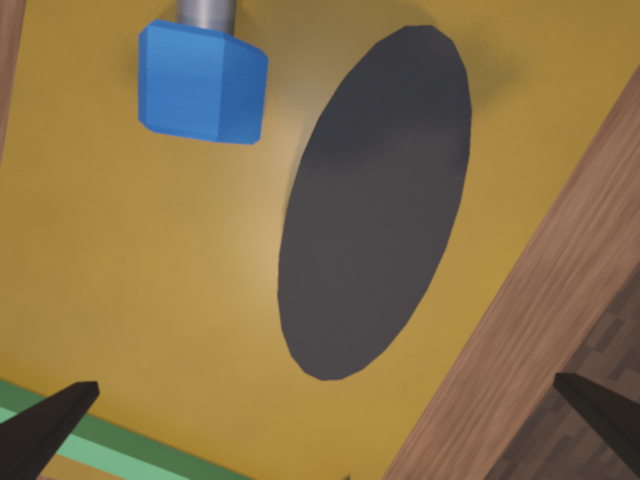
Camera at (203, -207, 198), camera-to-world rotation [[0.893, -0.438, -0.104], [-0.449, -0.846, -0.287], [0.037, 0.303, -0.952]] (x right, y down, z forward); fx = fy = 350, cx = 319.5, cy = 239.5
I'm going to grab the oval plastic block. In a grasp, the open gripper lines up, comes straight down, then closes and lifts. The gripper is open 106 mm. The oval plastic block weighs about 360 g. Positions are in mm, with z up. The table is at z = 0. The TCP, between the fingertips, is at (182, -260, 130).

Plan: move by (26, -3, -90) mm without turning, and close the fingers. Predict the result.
The fingers miss it, and close on air.

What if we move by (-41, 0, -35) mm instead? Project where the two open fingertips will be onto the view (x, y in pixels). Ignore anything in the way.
(55, 362) and (370, 357)

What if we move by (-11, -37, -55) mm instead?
(210, 369) and (464, 365)

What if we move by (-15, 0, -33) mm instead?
(117, 333) and (442, 329)

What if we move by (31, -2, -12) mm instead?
(231, 310) and (636, 305)
